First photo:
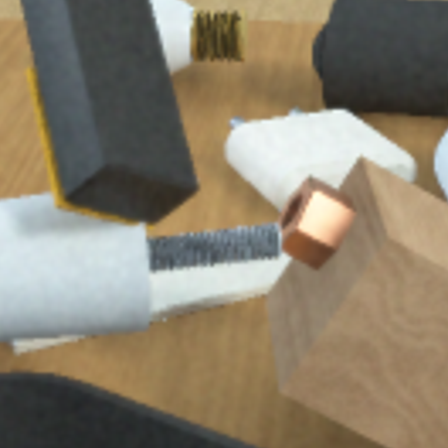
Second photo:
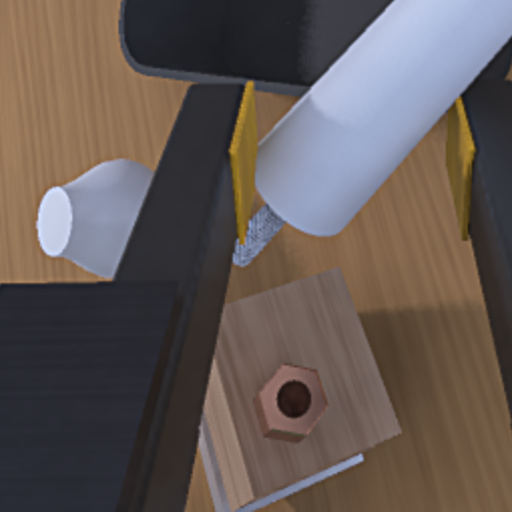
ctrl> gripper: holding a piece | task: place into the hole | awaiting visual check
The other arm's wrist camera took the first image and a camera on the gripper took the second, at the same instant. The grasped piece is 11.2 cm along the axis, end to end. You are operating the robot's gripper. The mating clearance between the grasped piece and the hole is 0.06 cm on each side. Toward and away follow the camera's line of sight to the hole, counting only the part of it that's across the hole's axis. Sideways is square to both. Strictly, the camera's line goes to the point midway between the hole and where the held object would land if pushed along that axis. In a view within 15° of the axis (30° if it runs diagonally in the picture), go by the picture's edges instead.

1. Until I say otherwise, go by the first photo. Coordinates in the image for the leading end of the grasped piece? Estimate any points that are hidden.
(278, 240)
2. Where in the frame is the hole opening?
(292, 211)
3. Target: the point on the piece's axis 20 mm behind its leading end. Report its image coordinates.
(157, 254)
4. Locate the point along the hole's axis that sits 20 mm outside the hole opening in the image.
(198, 159)
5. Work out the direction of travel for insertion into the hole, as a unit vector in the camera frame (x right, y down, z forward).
[0.88, 0.42, 0.23]
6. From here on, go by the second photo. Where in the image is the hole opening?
(294, 398)
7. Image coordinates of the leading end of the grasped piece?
(237, 254)
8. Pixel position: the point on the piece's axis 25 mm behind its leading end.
(305, 180)
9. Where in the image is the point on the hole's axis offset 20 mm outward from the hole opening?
(312, 379)
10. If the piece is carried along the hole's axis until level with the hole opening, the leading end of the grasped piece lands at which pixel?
(233, 266)
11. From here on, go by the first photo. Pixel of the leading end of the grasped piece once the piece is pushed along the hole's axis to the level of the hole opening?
(319, 262)
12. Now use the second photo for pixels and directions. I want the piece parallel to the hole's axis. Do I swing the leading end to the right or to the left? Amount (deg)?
12.2° right
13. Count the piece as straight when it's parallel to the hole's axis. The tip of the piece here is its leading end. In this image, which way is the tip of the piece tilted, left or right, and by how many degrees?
Left, 12.2 degrees
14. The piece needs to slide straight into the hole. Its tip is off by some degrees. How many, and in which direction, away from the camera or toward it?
30.9 degrees, toward the camera.
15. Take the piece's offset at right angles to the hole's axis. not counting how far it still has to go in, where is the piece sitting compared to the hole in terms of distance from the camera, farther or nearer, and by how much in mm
farther, 17.0 mm
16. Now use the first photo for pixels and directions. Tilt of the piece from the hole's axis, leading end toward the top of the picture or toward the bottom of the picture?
Up
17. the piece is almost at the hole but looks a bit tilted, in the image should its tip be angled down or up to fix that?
its tip should be angled down.
